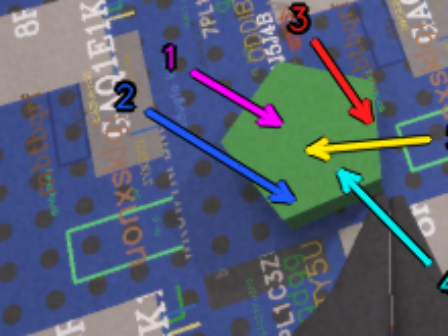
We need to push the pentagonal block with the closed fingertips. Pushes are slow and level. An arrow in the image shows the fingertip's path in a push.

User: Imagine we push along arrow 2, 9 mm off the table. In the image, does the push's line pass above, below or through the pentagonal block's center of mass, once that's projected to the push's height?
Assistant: Below it

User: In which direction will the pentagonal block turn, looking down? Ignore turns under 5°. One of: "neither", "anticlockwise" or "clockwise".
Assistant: anticlockwise
